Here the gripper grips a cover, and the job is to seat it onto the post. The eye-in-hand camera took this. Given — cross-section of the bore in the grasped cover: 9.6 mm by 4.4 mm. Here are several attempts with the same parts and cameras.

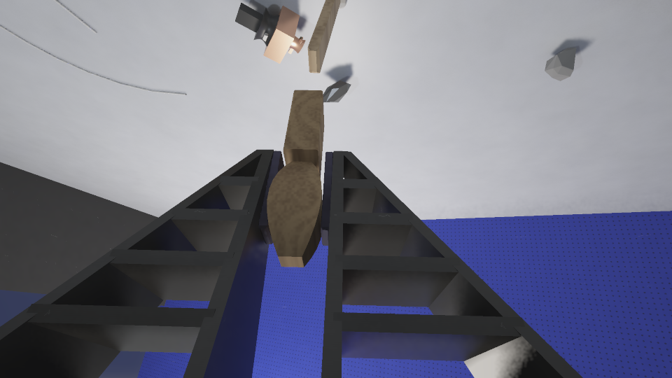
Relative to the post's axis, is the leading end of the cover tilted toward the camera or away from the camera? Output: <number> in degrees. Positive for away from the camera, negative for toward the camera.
0
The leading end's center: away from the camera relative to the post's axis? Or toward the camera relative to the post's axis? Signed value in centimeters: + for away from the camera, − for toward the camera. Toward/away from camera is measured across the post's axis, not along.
+0.21
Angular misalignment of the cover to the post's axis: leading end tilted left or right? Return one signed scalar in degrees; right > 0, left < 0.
-6
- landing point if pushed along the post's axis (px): [321, 70]
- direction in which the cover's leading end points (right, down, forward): [0.03, -0.80, 0.60]

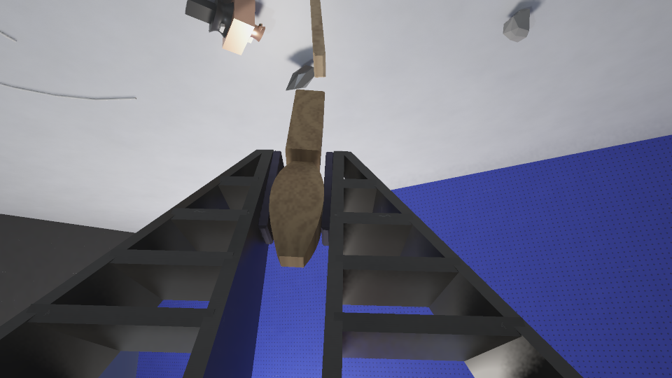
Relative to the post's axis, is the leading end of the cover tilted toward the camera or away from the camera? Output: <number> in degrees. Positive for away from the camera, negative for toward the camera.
+2
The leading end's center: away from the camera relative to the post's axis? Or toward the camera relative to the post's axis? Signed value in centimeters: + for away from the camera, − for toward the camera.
+0.33
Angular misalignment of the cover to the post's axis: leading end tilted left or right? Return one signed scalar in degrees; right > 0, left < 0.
+6
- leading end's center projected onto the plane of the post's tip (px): [309, 76]
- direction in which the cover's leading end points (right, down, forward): [0.03, -0.80, 0.60]

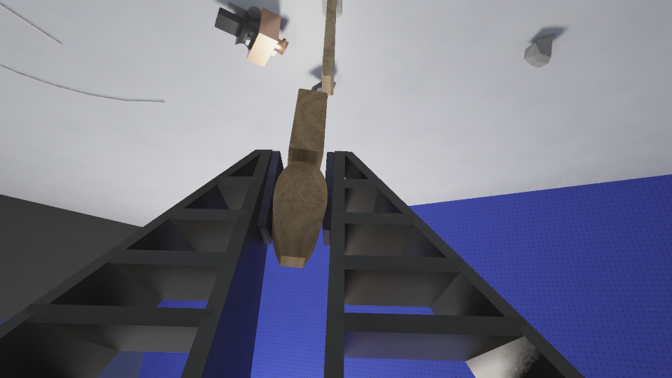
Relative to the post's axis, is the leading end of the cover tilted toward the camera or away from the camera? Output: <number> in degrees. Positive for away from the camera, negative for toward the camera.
0
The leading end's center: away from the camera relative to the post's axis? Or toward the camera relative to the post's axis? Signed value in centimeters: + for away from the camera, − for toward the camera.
-0.18
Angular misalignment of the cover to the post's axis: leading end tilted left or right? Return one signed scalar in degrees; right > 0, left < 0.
+1
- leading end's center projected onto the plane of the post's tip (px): [313, 78]
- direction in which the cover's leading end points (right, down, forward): [0.03, -0.80, 0.60]

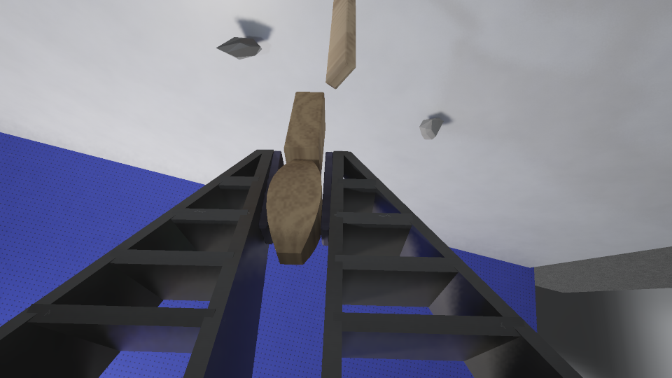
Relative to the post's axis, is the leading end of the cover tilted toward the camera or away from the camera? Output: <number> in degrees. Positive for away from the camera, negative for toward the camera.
+3
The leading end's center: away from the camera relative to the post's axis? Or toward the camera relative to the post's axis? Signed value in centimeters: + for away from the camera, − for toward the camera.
+1.09
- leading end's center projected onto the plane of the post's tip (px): [311, 107]
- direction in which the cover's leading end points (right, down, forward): [0.04, -0.77, 0.64]

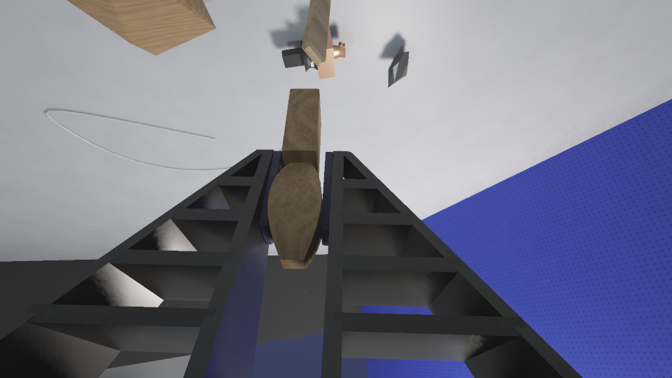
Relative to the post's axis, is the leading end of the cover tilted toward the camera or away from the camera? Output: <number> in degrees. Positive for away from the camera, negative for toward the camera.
-2
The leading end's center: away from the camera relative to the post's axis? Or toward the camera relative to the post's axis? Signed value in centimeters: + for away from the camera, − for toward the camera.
-0.01
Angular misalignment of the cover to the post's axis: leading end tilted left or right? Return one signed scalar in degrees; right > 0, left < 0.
-2
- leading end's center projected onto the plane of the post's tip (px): [313, 55]
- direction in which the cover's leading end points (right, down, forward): [0.00, -0.82, 0.57]
